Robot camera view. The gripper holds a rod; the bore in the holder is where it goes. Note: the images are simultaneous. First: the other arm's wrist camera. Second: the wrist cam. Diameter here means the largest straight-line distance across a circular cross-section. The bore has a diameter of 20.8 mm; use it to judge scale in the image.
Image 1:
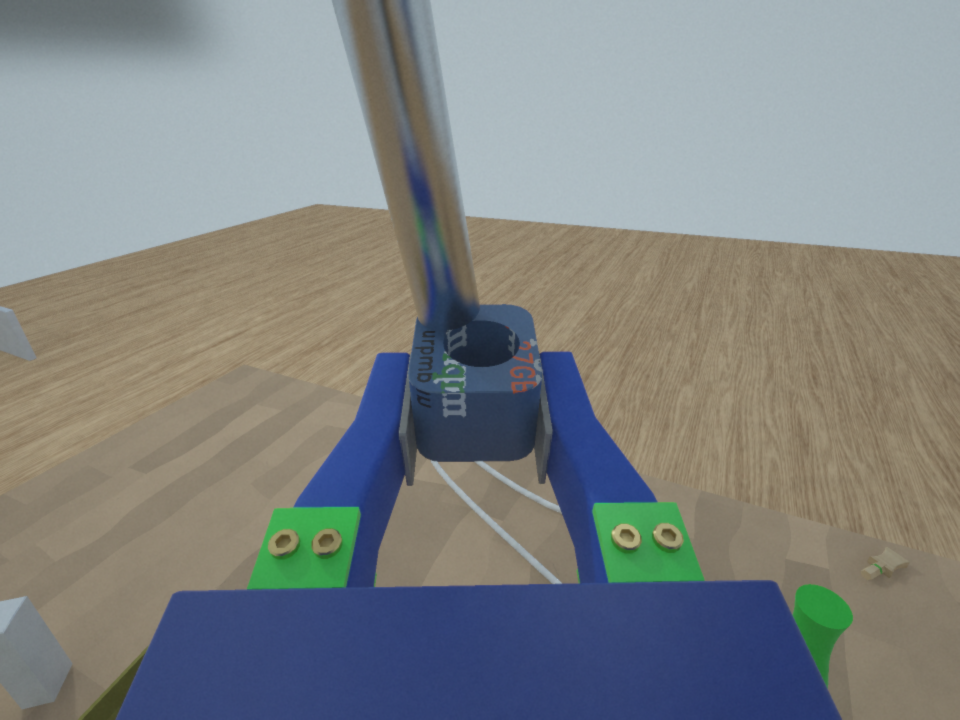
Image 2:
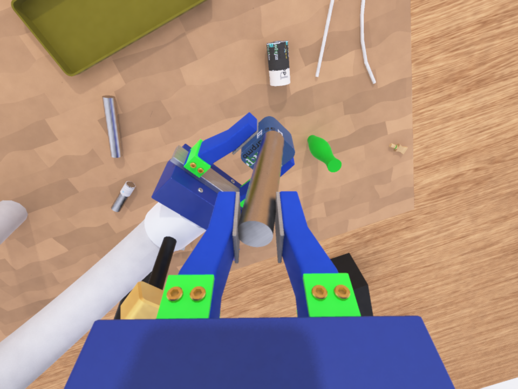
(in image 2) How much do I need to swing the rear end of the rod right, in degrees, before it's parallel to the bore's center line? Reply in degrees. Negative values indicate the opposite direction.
8
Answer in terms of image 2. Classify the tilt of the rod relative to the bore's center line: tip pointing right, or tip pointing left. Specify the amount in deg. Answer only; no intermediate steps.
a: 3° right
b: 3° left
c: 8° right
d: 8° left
c
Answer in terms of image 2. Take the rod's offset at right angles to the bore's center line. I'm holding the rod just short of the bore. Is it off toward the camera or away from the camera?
It's off toward the camera.
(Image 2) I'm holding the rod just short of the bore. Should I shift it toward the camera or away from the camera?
I should shift it away from the camera.
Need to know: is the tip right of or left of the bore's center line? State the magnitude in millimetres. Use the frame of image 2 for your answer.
Right, 3.7 mm
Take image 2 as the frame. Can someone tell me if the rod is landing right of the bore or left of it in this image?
It's landing right of it.
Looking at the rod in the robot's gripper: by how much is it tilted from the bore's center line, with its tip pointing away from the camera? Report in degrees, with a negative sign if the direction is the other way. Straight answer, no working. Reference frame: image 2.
4
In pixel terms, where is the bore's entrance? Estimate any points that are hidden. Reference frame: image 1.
[481, 342]
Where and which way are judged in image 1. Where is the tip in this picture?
[448, 310]
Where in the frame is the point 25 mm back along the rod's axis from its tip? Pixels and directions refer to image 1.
[431, 232]
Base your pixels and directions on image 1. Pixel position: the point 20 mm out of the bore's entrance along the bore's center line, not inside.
[481, 277]
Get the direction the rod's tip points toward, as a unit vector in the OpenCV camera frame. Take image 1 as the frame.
[0.12, 0.74, 0.67]
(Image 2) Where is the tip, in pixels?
[272, 141]
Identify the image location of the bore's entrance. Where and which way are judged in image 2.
[269, 156]
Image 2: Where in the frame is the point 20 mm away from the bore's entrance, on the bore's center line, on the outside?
[270, 170]
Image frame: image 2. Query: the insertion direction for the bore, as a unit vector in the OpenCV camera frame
[-0.02, -0.63, 0.77]
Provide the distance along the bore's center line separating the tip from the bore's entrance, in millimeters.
2.3 mm
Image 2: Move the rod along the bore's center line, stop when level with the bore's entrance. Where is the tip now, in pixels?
[272, 140]
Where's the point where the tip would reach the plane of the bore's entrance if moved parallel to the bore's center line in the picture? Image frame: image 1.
[449, 316]
